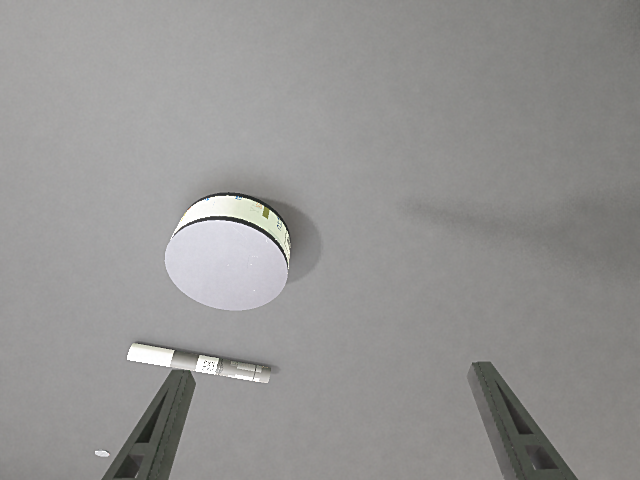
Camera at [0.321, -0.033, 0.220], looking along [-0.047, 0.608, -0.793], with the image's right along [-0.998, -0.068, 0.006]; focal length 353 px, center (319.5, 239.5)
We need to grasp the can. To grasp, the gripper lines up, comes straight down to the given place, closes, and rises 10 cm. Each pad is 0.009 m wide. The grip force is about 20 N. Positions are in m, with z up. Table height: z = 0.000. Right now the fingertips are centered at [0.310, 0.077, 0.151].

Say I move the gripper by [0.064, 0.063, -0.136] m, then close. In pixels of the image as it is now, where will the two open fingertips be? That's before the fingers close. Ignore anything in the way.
[170, 254] and [296, 250]

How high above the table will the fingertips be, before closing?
0.014 m

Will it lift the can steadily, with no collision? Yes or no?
Yes

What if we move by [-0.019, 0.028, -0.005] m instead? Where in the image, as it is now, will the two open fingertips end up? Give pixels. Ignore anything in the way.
[254, 404] and [489, 399]

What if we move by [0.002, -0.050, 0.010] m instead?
[143, 295] and [544, 282]
